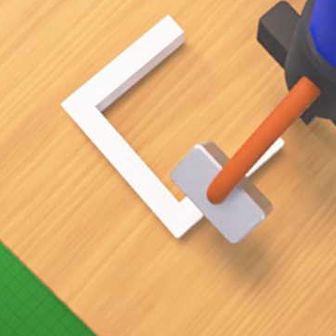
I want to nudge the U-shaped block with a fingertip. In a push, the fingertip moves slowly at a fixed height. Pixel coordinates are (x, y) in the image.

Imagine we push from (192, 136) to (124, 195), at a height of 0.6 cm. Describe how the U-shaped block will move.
It slides, and turns clockwise by about 10° (seen from above).
